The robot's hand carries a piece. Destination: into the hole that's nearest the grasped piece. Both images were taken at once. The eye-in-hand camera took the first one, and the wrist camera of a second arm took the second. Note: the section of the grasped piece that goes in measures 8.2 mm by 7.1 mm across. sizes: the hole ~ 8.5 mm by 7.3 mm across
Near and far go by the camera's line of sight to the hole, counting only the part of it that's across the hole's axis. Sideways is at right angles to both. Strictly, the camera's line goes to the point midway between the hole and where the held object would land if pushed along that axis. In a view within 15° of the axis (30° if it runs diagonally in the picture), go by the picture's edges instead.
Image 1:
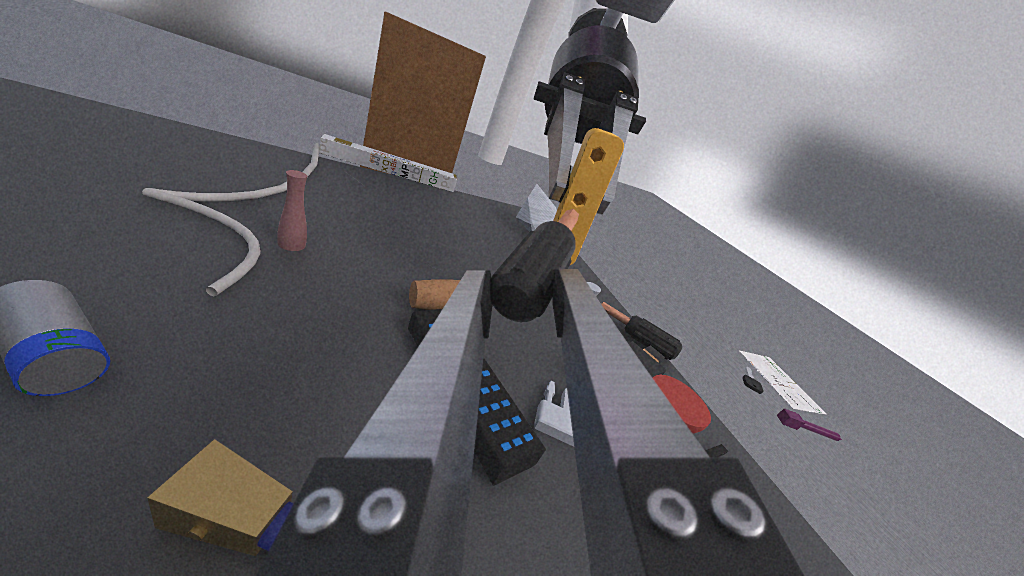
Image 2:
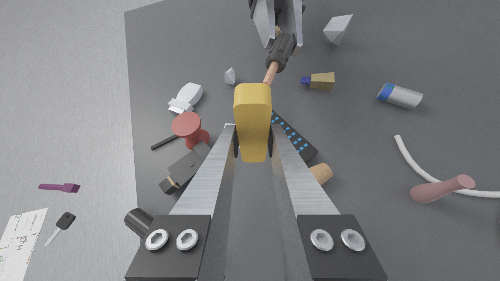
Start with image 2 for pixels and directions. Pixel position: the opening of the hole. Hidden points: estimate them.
x=256, y=122
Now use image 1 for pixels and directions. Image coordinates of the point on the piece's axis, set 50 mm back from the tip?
x=544, y=255
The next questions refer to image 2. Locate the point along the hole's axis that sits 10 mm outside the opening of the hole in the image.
x=256, y=112
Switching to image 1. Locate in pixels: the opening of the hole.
x=579, y=199
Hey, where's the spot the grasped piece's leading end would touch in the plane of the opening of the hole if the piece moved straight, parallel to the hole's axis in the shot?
x=566, y=195
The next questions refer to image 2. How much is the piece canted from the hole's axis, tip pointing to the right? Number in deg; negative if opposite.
-17
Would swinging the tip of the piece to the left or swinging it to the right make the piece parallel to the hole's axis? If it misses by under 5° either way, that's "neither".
Right
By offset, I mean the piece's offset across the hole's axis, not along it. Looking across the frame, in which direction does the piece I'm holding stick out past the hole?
To the right.
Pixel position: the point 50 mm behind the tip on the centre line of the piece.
x=278, y=57
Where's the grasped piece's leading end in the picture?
x=266, y=84
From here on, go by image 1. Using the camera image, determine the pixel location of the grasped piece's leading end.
x=572, y=215
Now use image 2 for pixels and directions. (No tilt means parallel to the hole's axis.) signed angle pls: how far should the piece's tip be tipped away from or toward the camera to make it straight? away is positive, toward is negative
+10°
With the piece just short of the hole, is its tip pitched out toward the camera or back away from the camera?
Out toward the camera
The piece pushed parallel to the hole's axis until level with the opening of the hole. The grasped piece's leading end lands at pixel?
x=268, y=122
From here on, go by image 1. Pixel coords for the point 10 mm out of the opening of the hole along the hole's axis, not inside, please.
x=581, y=204
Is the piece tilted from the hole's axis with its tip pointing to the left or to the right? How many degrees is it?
Right, 19°
